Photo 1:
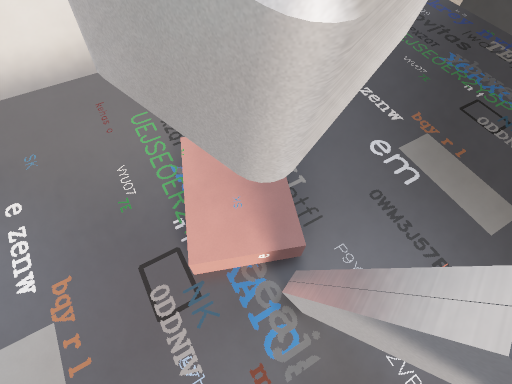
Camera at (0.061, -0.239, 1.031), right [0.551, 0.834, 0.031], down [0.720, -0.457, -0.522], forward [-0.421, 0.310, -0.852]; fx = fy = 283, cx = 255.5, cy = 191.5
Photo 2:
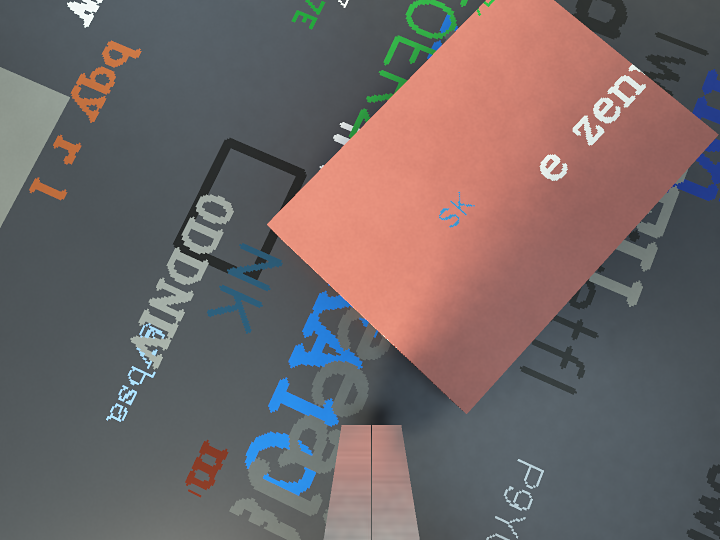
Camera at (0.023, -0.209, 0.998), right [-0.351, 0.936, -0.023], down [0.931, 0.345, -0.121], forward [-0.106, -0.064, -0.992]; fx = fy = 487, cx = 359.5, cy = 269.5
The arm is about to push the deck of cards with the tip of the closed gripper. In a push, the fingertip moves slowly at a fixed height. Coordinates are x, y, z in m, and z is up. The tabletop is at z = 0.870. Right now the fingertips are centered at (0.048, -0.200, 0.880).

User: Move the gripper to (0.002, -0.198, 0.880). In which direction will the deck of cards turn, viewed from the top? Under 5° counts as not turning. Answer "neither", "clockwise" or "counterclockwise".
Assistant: neither

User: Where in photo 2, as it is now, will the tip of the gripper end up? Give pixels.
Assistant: (445, 266)

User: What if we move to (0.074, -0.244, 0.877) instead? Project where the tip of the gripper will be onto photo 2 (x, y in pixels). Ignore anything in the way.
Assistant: (159, 480)
